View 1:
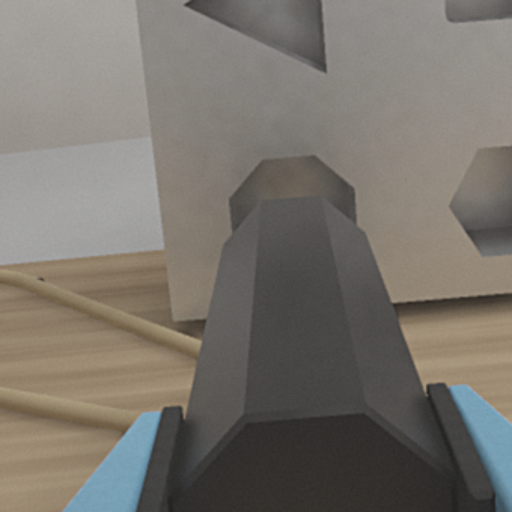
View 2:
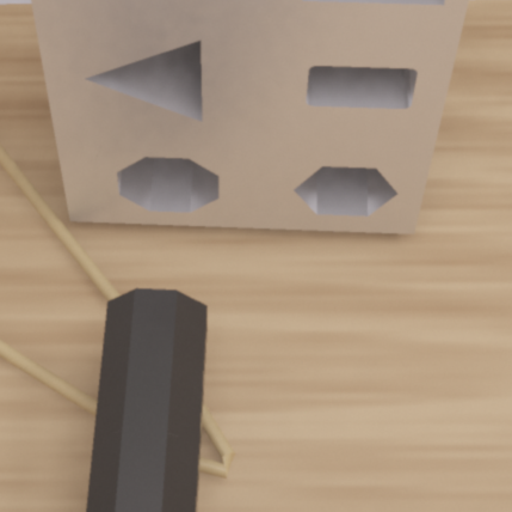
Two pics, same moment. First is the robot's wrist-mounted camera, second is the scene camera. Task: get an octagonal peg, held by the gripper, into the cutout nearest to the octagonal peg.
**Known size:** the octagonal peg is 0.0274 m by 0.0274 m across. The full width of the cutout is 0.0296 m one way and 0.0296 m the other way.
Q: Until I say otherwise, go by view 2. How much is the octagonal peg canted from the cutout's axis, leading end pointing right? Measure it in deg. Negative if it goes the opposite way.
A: 0
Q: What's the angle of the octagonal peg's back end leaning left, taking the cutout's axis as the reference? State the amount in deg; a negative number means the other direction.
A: 0
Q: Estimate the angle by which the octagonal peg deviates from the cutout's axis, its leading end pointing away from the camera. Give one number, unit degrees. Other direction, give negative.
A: 0
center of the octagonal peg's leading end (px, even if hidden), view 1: (296, 266)
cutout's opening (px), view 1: (293, 219)
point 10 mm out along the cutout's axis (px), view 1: (294, 229)
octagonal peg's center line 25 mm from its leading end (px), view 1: (299, 306)
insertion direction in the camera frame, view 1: [-0.03, -0.23, 0.97]
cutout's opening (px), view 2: (168, 185)
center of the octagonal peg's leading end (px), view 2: (158, 311)
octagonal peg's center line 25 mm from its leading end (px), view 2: (151, 395)
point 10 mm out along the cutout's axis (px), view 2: (166, 214)
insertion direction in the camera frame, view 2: [0.06, -0.84, 0.55]
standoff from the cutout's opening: 41.2 mm
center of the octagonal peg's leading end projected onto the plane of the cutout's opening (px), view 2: (167, 185)
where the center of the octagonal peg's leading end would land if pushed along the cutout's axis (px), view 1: (292, 218)
